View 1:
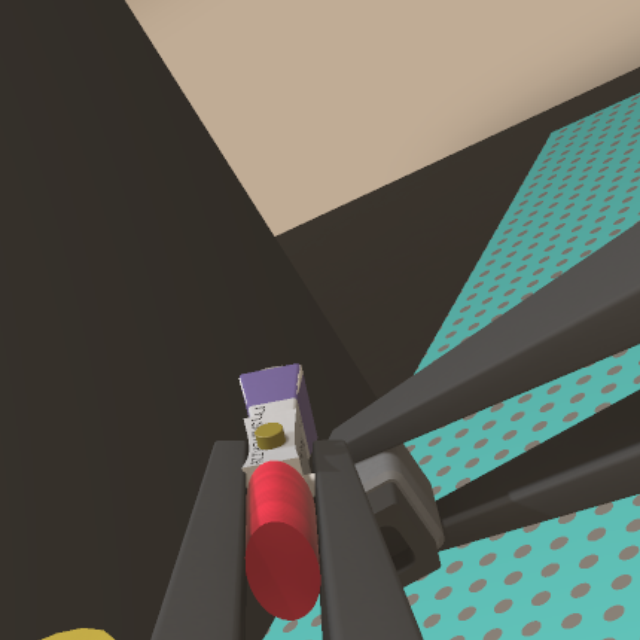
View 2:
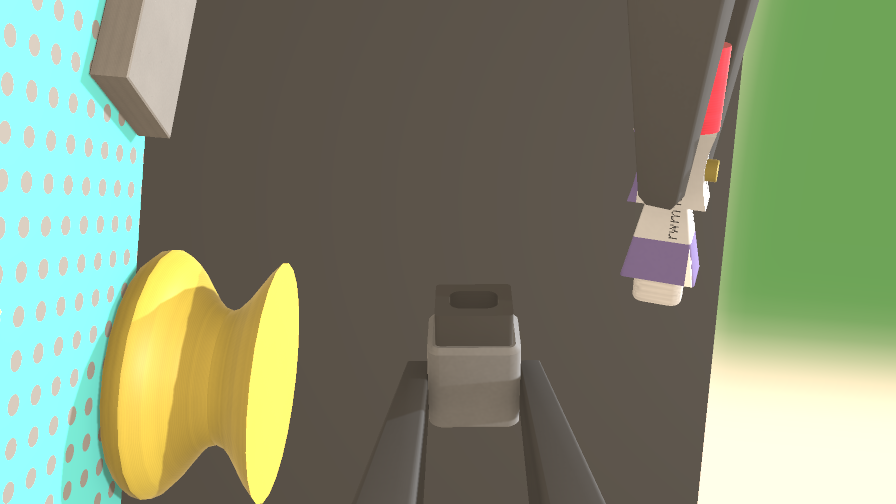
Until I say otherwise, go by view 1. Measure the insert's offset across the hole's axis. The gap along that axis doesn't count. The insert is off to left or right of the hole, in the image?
Left
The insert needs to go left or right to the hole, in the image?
Right
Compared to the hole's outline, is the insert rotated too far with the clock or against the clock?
with
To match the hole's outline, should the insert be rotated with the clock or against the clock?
against
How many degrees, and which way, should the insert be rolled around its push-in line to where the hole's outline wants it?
21° counterclockwise.
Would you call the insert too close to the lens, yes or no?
Yes
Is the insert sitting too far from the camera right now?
No
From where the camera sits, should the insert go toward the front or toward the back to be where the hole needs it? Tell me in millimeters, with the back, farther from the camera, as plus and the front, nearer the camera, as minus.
+29.5 mm
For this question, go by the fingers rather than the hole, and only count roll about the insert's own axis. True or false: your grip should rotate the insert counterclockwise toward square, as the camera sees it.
False
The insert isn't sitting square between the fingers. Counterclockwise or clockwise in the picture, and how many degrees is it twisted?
Counterclockwise, 12°
